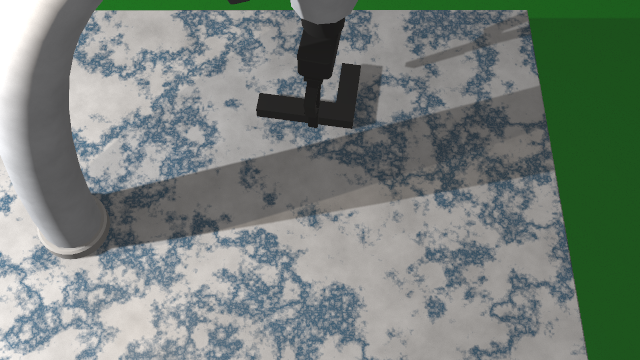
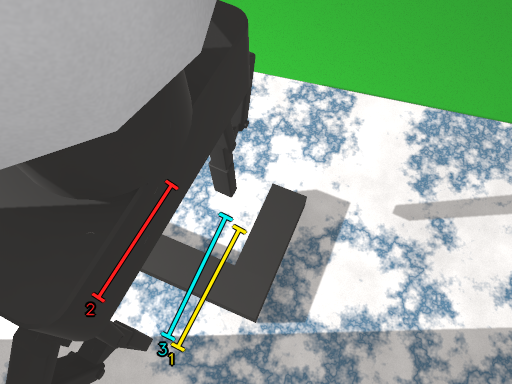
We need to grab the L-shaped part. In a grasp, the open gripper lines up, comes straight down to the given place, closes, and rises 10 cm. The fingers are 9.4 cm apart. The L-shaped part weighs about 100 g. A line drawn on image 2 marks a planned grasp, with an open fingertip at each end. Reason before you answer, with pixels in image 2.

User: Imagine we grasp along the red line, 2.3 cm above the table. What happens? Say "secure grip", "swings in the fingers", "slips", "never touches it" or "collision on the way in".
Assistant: Open fingertips: (98, 297) and (171, 184)
Way in: clear.
Between the pads: nothing. They close 0.4 cm short of it.
Answer: never touches it
